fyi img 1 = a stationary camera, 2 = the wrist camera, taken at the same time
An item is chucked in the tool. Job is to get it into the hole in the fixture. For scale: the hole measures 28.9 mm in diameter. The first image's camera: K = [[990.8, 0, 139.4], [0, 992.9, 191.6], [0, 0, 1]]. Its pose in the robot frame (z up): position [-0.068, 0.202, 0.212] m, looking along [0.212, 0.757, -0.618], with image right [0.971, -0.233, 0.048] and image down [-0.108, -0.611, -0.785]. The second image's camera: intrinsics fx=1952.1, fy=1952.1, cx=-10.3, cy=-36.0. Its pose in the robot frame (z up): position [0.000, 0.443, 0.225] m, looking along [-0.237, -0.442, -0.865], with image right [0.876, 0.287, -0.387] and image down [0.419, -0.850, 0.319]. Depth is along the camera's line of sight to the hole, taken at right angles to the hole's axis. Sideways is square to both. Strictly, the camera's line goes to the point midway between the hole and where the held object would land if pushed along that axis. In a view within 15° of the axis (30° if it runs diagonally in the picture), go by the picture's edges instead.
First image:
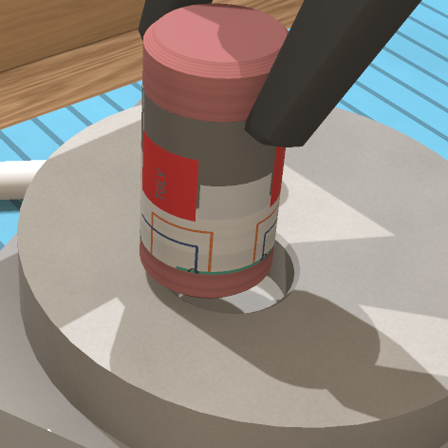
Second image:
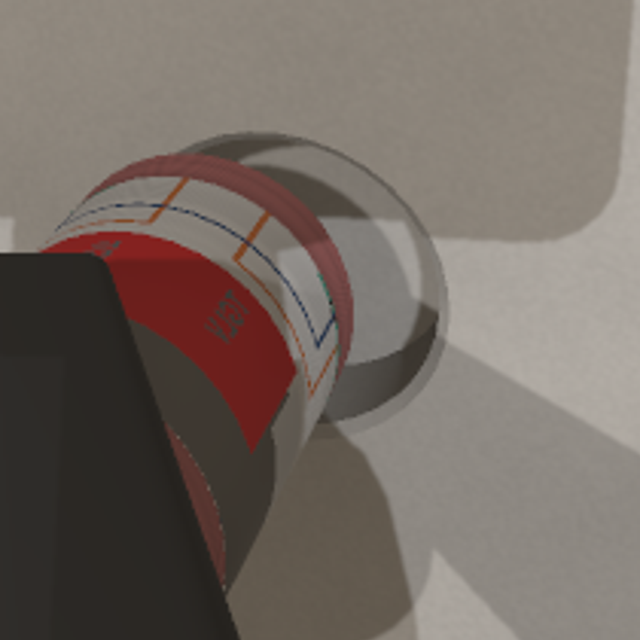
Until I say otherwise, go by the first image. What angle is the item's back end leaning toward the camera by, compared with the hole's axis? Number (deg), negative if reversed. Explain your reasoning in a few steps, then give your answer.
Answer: If it were straight, the item would be seen about 48° from end-on
It's seen about 51° from end-on
Its back end leans 51 - 48 = 3° away from the camera, so its leading end points toward the camera
So: -3
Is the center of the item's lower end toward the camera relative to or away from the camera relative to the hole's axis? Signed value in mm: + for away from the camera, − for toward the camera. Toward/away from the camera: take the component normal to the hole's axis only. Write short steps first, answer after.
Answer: The first image: leading end at [205, 261], hole at [226, 261]
The second image: leading end at [209, 288], hole at [276, 289]
Let g be the gap along the axis, d the offset away from the first image's camera, and s the offset to the right in the first image
s ≈ -4.4 mm
In the first image it looks -0.6 mm out along the axis: 0.75 g + 0.66 d + 0.01 s = -0.6
In the second image it looks 3.0 mm out along the axis: 0.53 g - 0.81 d + 0.26 s = 3.0
Solving: g = 2.4 mm, d = -3.6 mm
So: -3.6
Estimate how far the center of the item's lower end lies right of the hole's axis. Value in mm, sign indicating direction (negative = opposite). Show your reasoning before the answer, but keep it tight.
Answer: Leading end at [205, 261], hole at [226, 261]
Gap along the axis ≈ 2.4 mm
Pushed straight in, it lands at [204, 269]
Its miss has a component of 21.2 px left
Scale that way ≈ 4.78 px/mm
Offset = 21.2 / 4.78 = 4.4 mm
So: -4.4
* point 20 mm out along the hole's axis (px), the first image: [237, 186]
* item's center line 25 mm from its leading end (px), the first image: [212, 160]
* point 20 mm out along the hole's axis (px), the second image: [213, 402]
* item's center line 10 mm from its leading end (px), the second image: [175, 335]
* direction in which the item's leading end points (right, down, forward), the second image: [0.39, -0.26, 0.88]
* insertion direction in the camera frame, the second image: [0.39, -0.32, 0.87]
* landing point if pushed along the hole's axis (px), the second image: [217, 275]
